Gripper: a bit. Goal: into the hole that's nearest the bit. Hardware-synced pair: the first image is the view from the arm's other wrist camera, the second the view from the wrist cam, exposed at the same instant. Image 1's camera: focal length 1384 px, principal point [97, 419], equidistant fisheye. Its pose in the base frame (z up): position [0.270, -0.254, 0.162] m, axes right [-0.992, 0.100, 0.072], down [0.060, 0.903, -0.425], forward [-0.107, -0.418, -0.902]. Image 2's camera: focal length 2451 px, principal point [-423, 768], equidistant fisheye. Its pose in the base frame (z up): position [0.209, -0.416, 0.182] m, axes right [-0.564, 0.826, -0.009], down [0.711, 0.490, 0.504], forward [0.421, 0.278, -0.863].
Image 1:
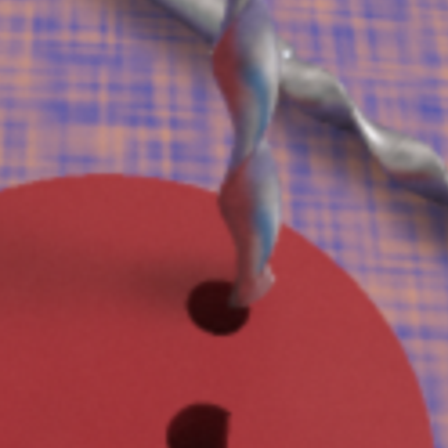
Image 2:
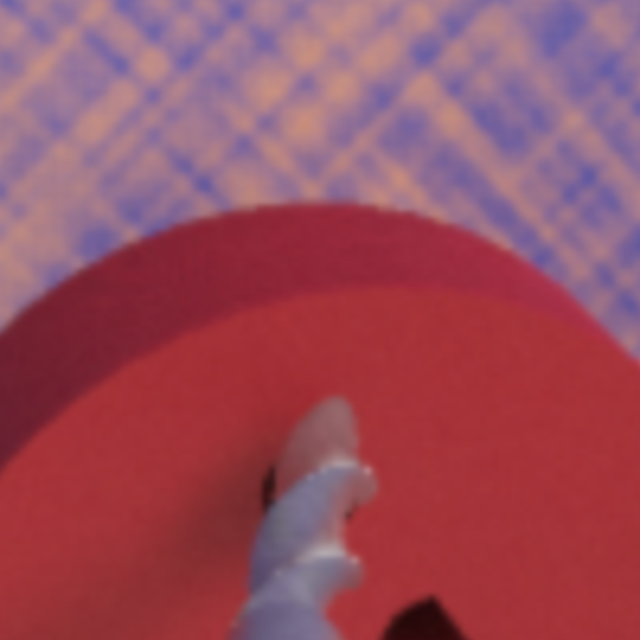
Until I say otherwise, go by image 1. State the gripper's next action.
Swing the bit's back end 14° right and 15° toward the camera, pivoting on its leading end. Move the bit 3.2 mm left and 3.1 mm toward the camera. Then slide it straight in.
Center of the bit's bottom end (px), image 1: [251, 291]
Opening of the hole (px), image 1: [218, 307]
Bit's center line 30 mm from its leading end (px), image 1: [245, 79]
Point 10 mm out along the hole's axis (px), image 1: [231, 263]
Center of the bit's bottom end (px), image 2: [334, 443]
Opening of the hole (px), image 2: [311, 492]
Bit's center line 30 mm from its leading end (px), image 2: [303, 583]
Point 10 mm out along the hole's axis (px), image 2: [346, 550]
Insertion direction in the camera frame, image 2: [0.01, -0.50, 0.86]
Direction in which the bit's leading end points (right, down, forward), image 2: [0.35, -0.41, 0.85]
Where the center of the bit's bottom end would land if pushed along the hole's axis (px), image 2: [331, 439]
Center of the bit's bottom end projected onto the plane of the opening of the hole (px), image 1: [250, 294]
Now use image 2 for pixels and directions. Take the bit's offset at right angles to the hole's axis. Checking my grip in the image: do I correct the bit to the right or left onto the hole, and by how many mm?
Left, 1.0 mm
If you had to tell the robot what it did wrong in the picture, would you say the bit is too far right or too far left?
I'd say it's too far right.
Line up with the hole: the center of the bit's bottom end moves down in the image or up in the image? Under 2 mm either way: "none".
Down
